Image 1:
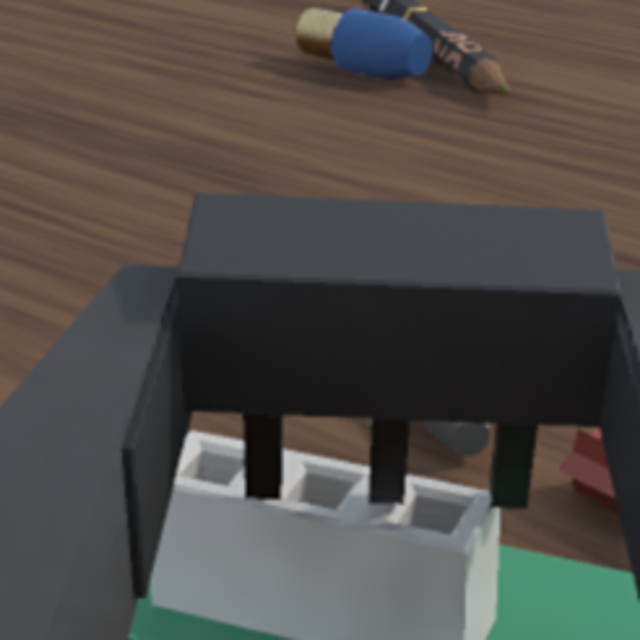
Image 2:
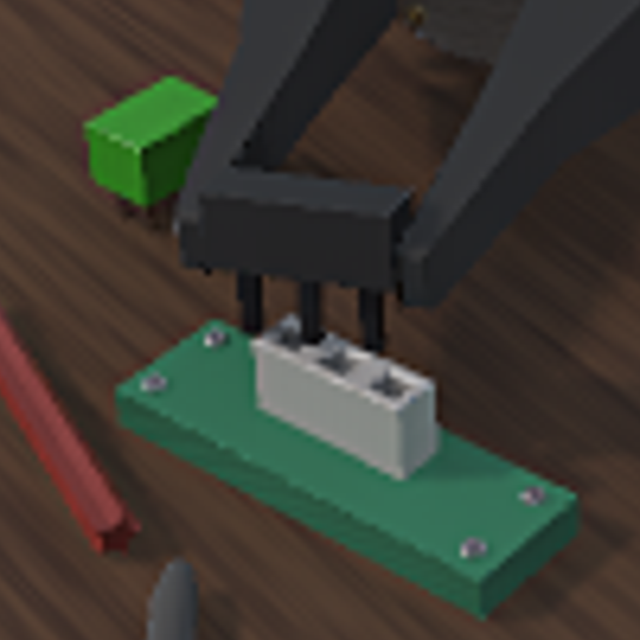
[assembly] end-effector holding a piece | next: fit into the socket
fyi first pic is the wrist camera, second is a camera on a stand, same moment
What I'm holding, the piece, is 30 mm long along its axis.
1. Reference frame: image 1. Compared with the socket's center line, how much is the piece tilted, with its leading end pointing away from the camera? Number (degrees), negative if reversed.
10.5
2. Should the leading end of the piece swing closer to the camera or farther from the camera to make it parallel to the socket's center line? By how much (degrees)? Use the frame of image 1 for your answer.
10.5 degrees closer
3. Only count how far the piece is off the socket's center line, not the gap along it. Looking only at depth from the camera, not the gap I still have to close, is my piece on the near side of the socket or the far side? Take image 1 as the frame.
It's on the near side.
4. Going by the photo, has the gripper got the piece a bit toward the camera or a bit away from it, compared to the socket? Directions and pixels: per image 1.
A bit toward the camera, 3.0 mm.
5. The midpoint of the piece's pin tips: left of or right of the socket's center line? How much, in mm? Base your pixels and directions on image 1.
6.6 mm right
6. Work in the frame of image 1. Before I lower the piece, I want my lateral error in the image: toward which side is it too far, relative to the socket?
The right.
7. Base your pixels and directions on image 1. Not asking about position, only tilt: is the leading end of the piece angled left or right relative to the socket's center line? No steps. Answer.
left
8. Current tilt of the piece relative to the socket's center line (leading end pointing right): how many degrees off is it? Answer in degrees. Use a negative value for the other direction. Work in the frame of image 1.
-2.1
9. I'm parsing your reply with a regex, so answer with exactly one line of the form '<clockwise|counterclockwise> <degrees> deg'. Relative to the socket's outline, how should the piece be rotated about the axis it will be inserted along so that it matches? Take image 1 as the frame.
clockwise 20.5 deg
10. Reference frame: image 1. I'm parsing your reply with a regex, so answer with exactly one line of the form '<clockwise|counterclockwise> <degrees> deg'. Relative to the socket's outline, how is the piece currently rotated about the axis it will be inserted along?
counterclockwise 20.5 deg
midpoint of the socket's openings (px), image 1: (320, 485)
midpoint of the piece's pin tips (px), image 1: (386, 491)
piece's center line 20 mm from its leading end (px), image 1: (395, 330)
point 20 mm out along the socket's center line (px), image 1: (315, 307)
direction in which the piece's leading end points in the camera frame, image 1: [-0.05, 0.80, 0.59]
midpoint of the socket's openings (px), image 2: (342, 360)
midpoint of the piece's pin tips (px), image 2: (312, 340)
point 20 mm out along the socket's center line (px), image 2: (335, 269)
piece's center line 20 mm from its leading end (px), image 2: (307, 240)
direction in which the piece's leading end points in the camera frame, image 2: [0.07, 0.97, 0.21]
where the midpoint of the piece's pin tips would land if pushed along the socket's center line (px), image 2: (312, 345)
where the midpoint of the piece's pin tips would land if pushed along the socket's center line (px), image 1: (386, 500)
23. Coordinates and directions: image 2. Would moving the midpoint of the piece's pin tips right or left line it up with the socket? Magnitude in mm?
5.2 mm right
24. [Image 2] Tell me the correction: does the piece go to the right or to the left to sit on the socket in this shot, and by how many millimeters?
To the right, 5.2 millimeters
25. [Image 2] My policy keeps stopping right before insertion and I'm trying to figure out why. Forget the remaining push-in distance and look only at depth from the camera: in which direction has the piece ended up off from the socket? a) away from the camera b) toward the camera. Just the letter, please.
a
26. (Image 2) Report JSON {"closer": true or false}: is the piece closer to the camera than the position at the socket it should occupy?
{"closer": false}
